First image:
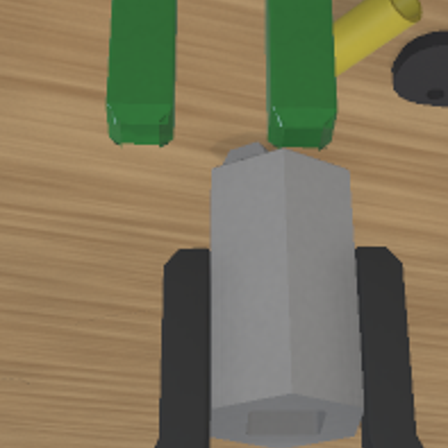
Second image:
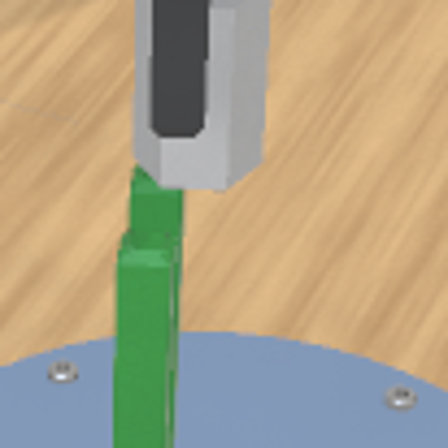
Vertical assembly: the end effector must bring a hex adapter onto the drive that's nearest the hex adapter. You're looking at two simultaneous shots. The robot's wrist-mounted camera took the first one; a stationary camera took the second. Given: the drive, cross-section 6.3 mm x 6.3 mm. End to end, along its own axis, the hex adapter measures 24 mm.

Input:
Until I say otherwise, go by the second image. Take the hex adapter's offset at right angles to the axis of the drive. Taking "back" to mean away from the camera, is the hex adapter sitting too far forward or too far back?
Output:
too far forward
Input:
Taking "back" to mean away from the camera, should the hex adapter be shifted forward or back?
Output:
back
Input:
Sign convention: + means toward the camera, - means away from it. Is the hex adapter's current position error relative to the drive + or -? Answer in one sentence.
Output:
The error is +.
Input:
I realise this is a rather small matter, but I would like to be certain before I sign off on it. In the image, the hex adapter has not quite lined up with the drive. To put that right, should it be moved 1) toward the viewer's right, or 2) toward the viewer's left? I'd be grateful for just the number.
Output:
2
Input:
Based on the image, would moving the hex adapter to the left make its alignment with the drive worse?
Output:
No
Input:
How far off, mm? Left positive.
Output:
-4.5 mm
